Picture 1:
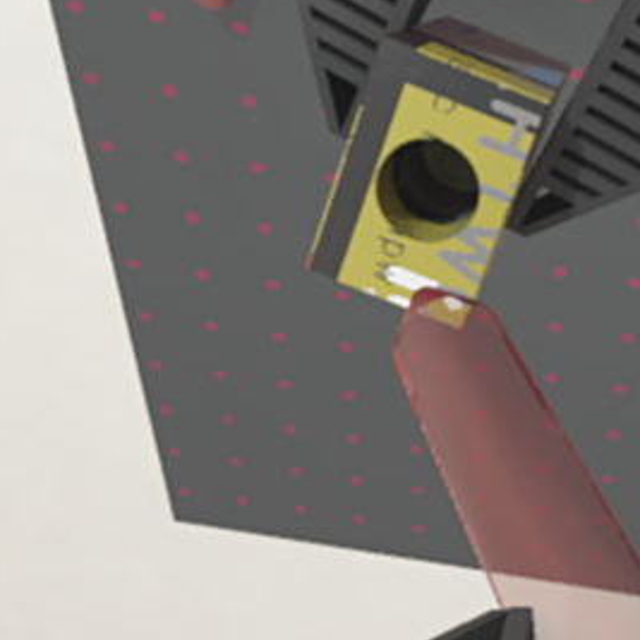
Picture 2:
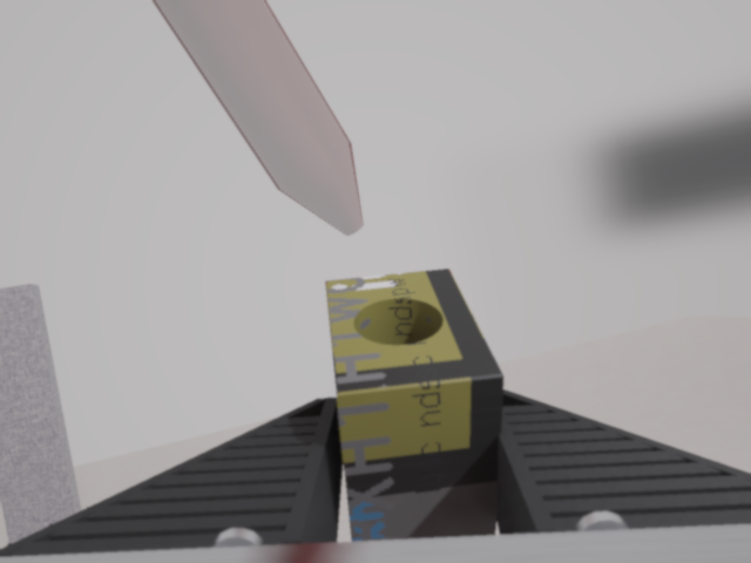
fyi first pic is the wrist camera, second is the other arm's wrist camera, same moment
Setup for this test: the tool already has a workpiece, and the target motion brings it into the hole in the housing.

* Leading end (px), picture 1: (424, 297)
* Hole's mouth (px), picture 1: (427, 190)
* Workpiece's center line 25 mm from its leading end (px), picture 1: (480, 407)
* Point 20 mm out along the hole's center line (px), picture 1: (400, 221)
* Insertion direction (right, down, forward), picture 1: [0.06, -0.31, 0.95]
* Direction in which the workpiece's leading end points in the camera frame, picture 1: [-0.33, -0.53, 0.78]
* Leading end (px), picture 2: (354, 229)
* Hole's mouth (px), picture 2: (398, 320)
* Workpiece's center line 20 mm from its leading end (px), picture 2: (285, 119)
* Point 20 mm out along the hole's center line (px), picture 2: (393, 198)
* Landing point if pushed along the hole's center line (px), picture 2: (359, 292)
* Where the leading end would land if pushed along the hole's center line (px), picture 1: (438, 275)
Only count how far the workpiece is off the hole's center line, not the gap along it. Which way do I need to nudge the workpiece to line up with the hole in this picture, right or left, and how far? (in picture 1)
Left, 1.1 mm
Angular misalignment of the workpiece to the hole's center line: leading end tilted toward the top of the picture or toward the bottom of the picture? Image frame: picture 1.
Up
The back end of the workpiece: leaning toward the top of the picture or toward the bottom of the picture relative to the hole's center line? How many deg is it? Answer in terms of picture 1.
Down, 15°
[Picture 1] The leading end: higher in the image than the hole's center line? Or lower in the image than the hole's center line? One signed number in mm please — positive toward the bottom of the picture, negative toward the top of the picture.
11.3
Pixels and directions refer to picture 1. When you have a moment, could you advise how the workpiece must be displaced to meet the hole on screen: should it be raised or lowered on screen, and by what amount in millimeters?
Raised, 11.3 mm
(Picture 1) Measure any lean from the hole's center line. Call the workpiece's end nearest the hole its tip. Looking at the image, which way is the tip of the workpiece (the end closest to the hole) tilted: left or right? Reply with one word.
left
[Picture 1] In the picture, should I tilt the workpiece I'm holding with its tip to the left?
No
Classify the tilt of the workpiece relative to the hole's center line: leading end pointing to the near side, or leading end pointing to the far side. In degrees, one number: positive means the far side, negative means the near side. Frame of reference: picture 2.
-4
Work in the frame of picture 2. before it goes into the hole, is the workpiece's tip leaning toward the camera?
yes
